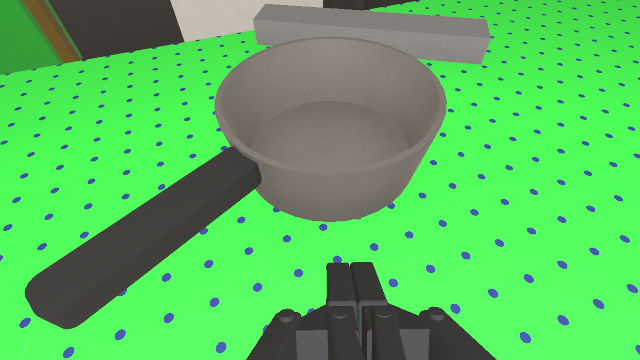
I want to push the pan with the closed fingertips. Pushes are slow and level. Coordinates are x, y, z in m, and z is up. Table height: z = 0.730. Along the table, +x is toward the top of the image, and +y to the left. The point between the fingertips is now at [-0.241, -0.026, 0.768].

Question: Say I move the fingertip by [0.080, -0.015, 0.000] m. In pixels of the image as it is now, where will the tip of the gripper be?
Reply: [367, 149]

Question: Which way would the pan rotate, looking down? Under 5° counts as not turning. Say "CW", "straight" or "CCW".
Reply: CCW
